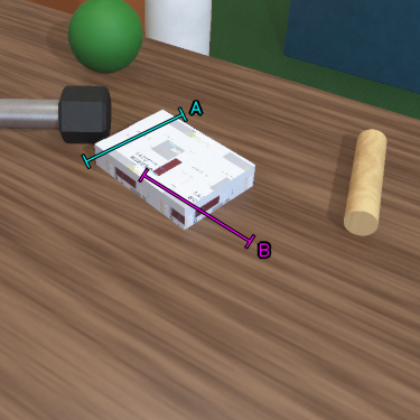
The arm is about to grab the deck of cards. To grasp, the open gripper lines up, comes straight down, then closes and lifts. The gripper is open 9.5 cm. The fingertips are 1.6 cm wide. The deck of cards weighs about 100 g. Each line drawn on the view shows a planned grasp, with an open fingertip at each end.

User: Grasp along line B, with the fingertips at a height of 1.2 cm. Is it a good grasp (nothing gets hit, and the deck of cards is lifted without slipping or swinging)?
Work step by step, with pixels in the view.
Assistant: Open fingertips: (143, 175) and (250, 241)
Way in: a finger hits the deck of cards at (135, 172).
Answer: No
